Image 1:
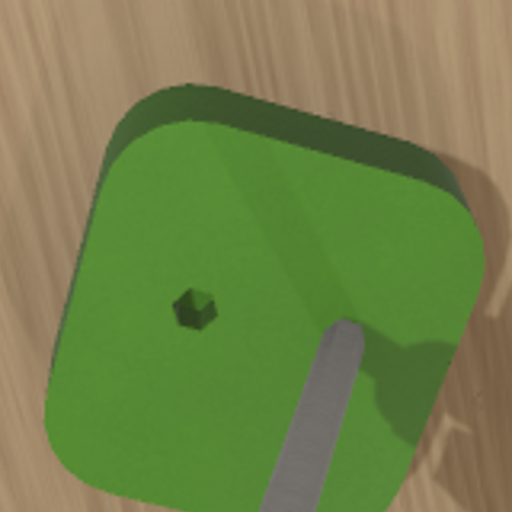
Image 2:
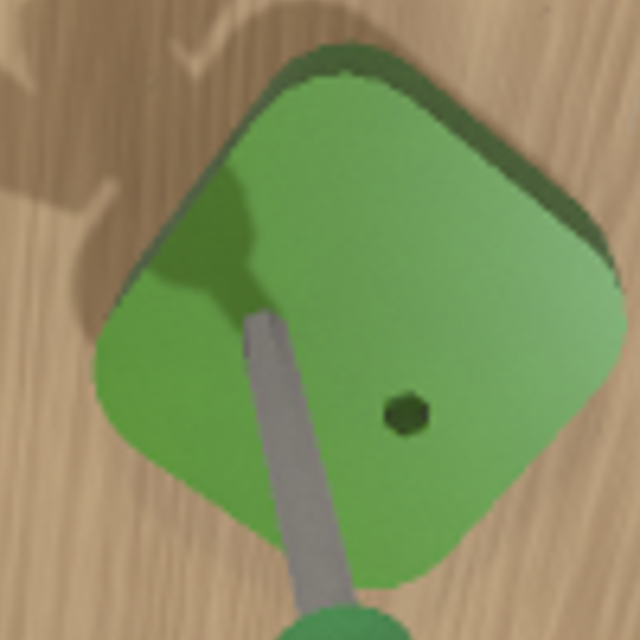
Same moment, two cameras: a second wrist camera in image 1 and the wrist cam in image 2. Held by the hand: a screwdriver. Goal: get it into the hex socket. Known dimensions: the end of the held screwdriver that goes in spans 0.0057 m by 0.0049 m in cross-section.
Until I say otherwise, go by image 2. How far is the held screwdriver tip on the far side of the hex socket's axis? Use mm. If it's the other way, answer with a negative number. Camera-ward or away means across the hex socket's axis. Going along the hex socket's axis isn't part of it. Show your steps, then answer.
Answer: Image 2: tip at (263, 330), hex socket at (406, 415)
Image 1: tip at (345, 337), hex socket at (195, 310)
Let g be the gap along the axis, d the offset away from image 2's camera, and s the offset to the right in image 2
s ≈ -17.9 mm
In image 2 it looks -9.1 mm out along the axis: 0.39 g + 0.92 d + 0.1 s = -9.1
In image 1 it looks 3.9 mm out along the axis: 0.39 g - 0.89 d + 0.21 s = 3.9
Solving: g = 0.8 mm, d = -8.3 mm
Answer: -8.3
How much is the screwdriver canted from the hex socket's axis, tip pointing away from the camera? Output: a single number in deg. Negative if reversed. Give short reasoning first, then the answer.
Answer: Tip at (263, 330)
50 mm back along its center line: (318, 569)
If it were straight, that would be at (219, 522)
The difference has a component of 39.1 px farther from the camera
At about 9.51 px/mm, that's 39.1 / 9.51 = 4.1 mm
Its rear end leans asin(4.1 / 50) = 5° that way, so its tip points closer to the camera
Answer: -5
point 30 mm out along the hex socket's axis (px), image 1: (197, 415)
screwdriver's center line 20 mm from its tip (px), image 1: (324, 400)
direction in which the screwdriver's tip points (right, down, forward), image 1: [0.20, -0.49, 0.85]
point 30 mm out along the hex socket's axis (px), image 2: (402, 527)
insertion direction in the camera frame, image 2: [-0.01, -0.53, 0.85]
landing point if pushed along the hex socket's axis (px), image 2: (263, 328)
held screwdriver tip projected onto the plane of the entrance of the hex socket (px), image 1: (344, 335)
